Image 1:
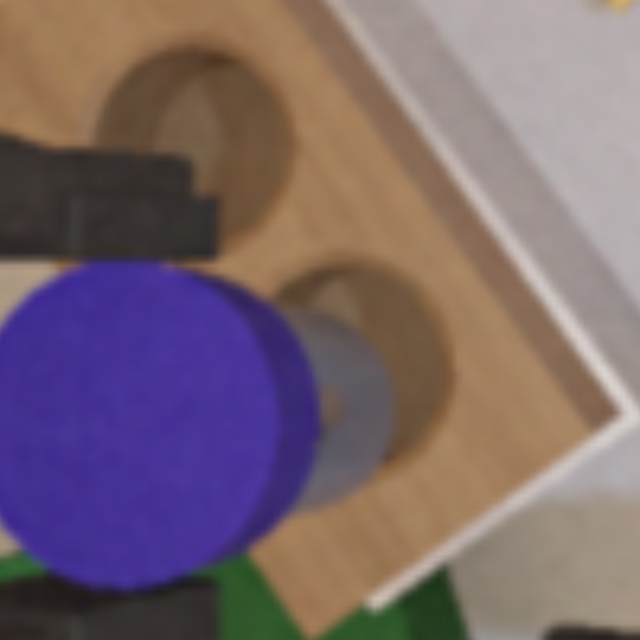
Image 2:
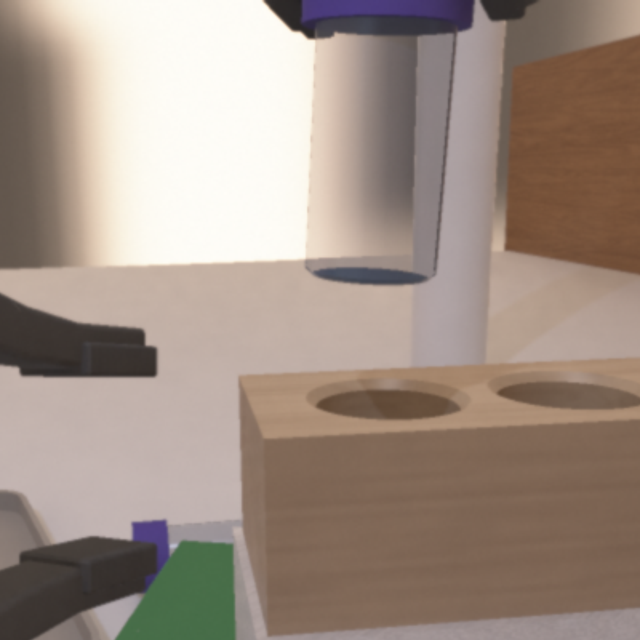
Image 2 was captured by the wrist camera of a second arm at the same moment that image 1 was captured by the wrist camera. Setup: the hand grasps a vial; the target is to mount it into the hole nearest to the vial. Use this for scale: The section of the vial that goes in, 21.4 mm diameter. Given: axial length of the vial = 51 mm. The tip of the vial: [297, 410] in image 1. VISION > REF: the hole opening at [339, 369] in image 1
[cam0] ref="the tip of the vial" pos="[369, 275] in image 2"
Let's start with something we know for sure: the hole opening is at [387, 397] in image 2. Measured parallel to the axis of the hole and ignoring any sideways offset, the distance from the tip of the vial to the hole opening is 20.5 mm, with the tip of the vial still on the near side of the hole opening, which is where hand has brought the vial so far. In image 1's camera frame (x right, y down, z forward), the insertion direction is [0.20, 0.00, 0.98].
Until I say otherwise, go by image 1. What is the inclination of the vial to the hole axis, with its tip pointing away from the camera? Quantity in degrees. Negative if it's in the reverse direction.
1.3
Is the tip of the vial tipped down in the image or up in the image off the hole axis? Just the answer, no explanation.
Down
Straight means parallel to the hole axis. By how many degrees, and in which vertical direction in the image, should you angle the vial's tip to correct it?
3.3° up
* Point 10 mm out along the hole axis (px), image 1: [315, 375]
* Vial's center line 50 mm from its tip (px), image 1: [123, 422]
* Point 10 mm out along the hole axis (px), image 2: [388, 339]
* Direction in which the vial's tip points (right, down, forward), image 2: [-0.03, 0.96, 0.27]
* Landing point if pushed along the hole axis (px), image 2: [368, 396]
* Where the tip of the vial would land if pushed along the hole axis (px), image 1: [347, 396]
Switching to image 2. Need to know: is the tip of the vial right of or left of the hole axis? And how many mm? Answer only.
Left, 3 mm
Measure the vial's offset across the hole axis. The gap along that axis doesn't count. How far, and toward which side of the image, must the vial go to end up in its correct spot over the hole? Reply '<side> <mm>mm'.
right 3mm
